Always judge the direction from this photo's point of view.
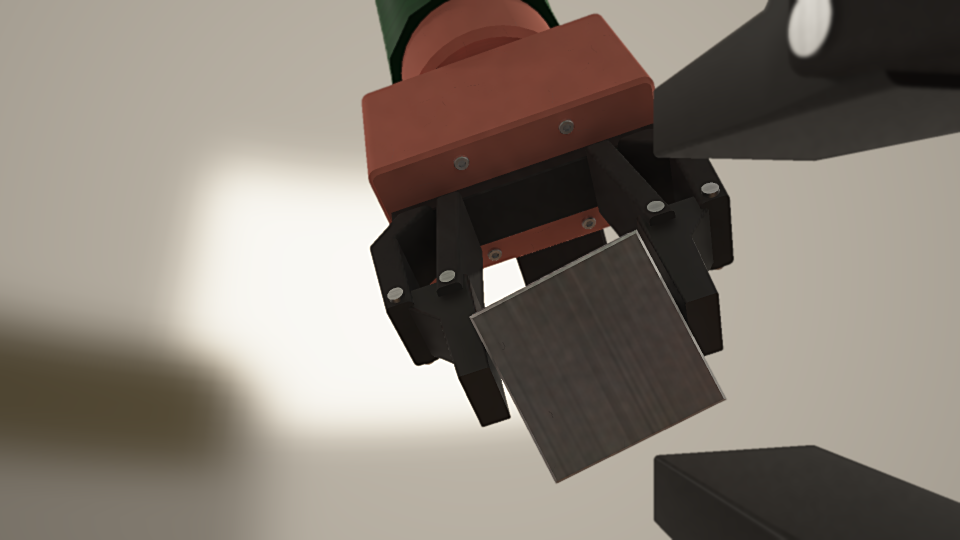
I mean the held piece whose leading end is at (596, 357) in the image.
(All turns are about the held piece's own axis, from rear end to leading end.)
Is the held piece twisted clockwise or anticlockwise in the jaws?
Anticlockwise

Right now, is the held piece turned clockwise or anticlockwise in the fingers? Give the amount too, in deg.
9° anticlockwise
